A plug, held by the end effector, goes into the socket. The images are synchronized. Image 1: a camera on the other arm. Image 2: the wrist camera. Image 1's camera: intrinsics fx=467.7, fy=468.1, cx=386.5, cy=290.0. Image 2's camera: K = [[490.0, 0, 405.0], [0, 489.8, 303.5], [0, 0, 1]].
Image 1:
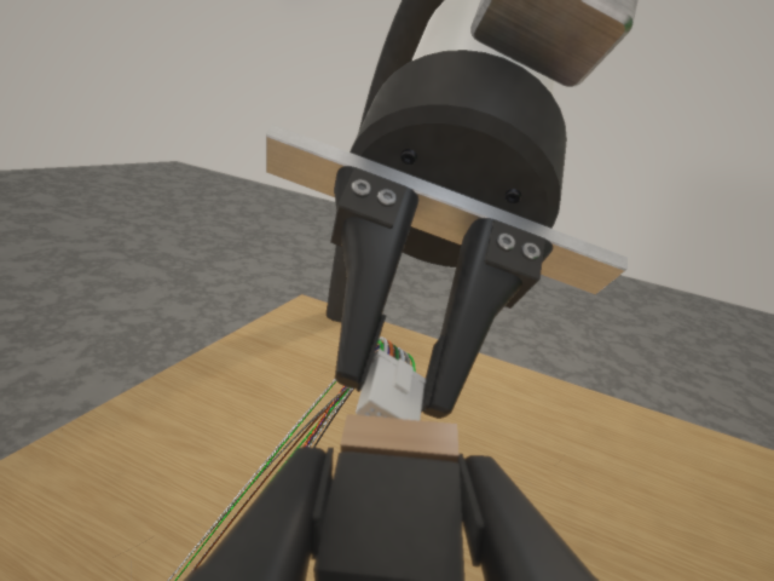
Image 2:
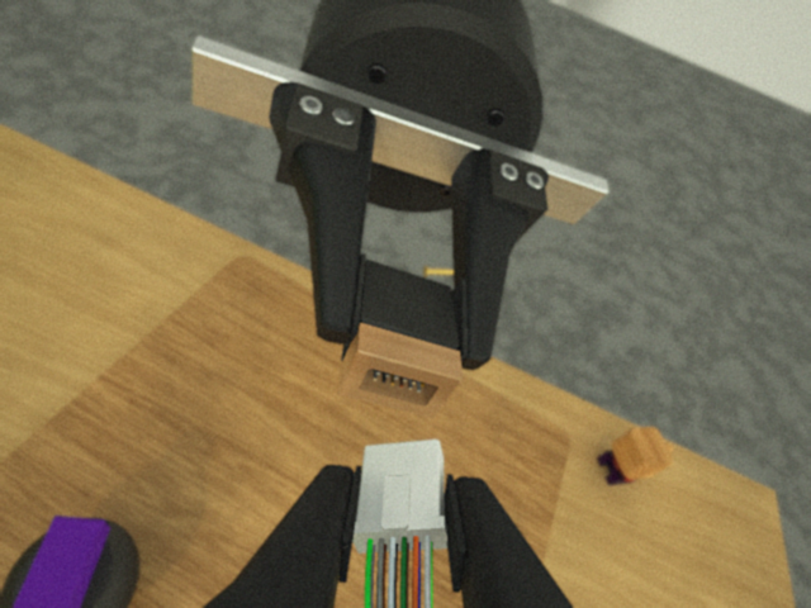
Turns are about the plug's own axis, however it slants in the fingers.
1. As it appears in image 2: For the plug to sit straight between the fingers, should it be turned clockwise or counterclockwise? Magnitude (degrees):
17 deg clockwise
